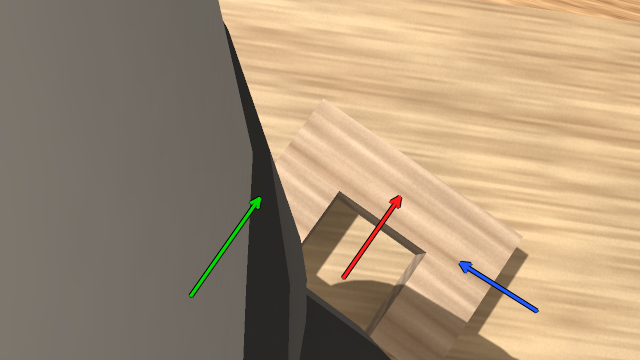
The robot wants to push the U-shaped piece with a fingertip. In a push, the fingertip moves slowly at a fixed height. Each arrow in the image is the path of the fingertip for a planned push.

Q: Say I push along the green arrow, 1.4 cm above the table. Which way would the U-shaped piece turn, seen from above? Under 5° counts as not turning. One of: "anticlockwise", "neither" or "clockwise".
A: clockwise

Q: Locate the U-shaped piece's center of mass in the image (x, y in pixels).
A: [377, 227]
